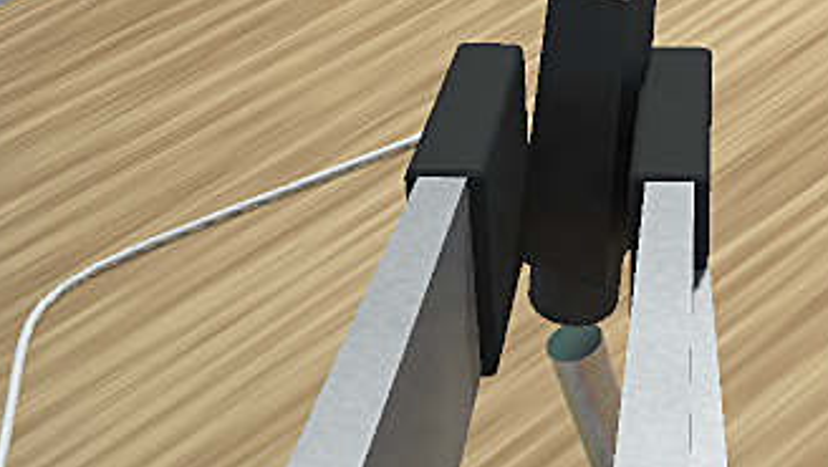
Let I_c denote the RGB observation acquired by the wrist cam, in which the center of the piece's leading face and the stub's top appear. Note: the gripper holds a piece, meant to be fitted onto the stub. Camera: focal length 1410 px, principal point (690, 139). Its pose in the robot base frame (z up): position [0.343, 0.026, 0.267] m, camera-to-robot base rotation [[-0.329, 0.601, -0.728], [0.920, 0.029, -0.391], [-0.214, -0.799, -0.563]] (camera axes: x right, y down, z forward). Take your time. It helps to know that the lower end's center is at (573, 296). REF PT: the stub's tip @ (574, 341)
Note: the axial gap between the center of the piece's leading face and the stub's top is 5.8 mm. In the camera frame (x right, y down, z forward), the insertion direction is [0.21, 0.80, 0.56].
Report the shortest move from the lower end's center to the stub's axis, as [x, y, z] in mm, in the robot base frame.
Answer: [2.5, -0.4, 0.0]
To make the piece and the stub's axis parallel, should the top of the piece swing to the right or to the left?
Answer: Left
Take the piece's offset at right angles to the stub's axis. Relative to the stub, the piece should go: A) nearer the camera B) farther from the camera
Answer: A
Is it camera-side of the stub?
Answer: No.
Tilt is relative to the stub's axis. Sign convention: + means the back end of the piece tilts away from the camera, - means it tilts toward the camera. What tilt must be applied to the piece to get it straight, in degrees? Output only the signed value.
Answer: +7
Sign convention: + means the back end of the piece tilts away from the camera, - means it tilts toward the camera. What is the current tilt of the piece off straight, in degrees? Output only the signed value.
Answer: -7
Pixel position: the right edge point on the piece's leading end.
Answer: (616, 291)
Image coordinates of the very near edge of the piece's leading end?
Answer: (583, 327)
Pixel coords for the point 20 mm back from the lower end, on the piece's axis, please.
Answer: (585, 176)
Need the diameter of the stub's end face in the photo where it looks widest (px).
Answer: 59
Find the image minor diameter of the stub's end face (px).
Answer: 38
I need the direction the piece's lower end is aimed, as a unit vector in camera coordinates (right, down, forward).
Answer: [-0.12, 0.80, 0.58]
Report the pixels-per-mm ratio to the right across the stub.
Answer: 7.6
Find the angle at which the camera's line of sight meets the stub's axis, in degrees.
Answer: 49
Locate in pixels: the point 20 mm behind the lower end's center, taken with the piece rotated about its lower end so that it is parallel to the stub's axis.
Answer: (531, 177)
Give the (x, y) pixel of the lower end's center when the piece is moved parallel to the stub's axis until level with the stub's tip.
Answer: (584, 328)
